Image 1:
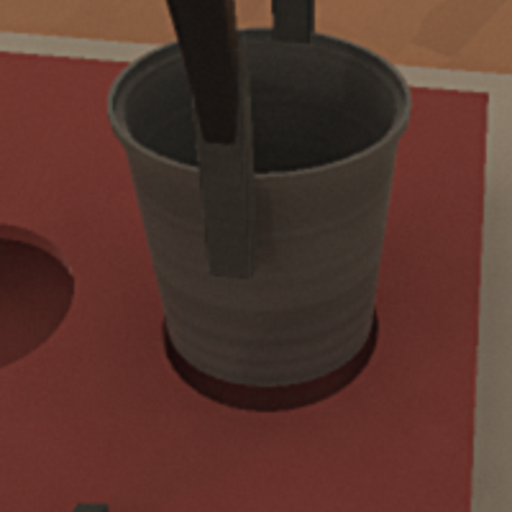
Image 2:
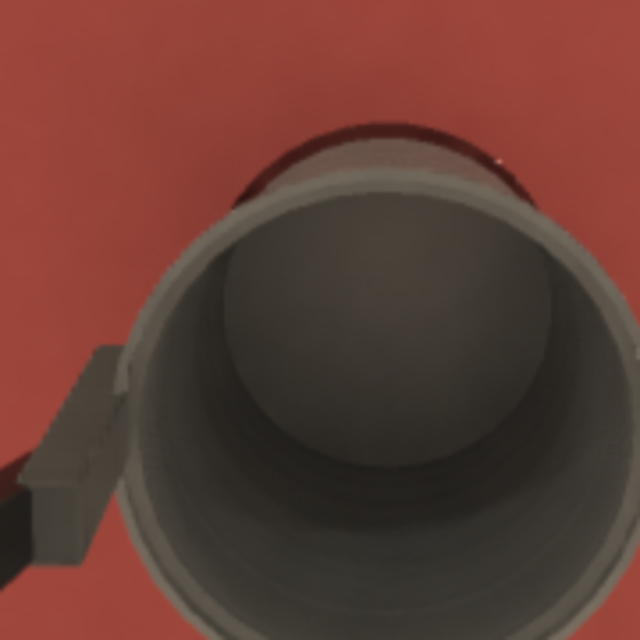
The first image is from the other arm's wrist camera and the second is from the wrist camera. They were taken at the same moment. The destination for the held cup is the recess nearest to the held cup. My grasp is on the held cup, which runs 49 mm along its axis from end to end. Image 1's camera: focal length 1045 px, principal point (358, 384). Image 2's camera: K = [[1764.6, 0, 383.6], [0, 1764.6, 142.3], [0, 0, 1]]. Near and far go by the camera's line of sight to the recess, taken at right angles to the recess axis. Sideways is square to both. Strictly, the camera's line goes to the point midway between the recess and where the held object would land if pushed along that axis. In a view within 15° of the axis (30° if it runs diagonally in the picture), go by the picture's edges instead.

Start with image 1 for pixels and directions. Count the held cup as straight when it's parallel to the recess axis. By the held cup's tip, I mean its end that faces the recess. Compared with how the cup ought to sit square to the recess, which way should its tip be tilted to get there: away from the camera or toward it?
Away from the camera

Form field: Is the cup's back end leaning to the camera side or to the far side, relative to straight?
The back end leans 8° to the far side.

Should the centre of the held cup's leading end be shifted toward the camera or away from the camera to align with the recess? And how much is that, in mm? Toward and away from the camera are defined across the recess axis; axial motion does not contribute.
0.0 mm
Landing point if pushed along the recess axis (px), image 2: (383, 302)
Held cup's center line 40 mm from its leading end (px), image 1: (262, 142)
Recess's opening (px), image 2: (383, 302)
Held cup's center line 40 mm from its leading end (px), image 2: (386, 410)
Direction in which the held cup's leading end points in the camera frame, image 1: [-0.02, 0.72, 0.69]
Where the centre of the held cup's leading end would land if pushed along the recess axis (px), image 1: (270, 325)
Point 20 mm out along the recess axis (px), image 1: (266, 256)
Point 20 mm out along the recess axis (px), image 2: (407, 343)
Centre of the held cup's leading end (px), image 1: (270, 315)
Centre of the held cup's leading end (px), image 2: (387, 307)
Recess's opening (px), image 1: (270, 325)
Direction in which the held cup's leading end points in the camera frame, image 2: [0.00, -0.16, 0.99]
